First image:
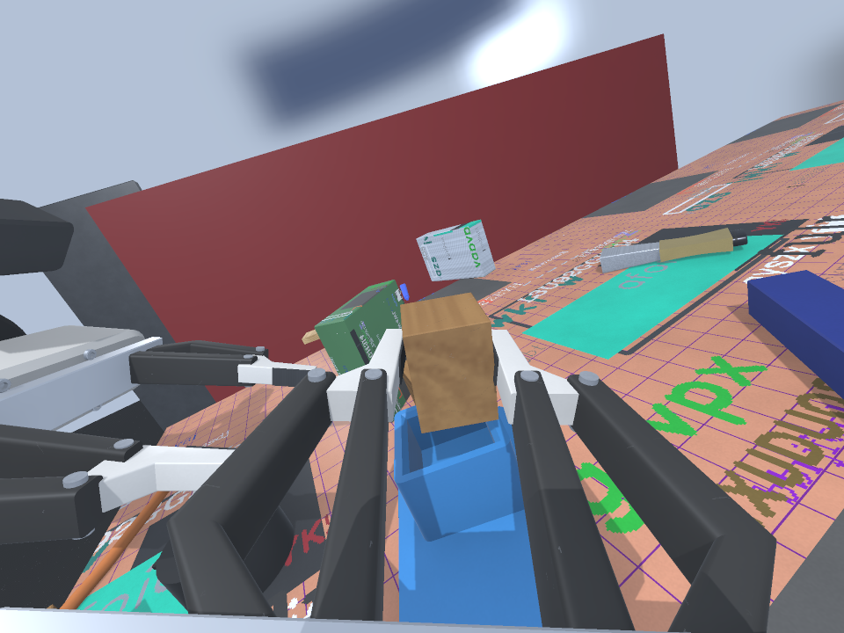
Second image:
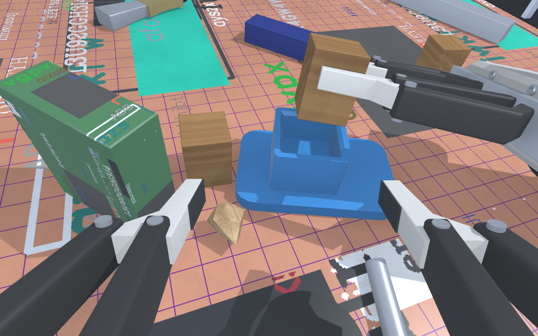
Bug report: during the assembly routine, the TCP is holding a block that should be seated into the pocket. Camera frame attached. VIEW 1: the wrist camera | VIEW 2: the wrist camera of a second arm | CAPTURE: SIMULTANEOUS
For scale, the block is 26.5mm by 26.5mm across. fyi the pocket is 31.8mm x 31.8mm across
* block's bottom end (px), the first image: x=453, y=402
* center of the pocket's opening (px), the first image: x=444, y=425
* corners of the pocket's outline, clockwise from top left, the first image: x=405, y=415, x=473, y=390, x=493, y=438, x=407, y=469
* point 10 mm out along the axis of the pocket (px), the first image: x=435, y=405
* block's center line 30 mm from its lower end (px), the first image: x=443, y=331
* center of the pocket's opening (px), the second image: x=311, y=132
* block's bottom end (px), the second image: x=318, y=111
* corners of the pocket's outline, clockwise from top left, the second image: x=283, y=112, x=335, y=117, x=342, y=155, x=283, y=150
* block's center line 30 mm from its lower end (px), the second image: x=334, y=59
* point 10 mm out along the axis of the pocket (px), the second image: x=314, y=119
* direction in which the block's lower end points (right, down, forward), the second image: [-0.17, 0.78, 0.60]
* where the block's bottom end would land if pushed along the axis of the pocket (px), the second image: x=315, y=125
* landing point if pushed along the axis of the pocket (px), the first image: x=461, y=423

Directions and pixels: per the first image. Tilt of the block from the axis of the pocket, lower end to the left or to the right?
left

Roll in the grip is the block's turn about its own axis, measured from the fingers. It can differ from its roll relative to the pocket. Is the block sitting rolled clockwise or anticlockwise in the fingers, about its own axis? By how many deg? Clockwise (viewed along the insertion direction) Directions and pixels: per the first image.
anticlockwise, 7°

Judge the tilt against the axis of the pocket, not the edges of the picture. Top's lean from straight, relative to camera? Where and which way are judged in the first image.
6° toward the camera.

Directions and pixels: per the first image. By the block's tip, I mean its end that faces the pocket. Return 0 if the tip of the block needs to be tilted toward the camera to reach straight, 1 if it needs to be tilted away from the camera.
0

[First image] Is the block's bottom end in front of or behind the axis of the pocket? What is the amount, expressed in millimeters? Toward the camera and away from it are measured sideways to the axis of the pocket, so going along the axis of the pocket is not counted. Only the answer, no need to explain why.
in front, 3.1 mm
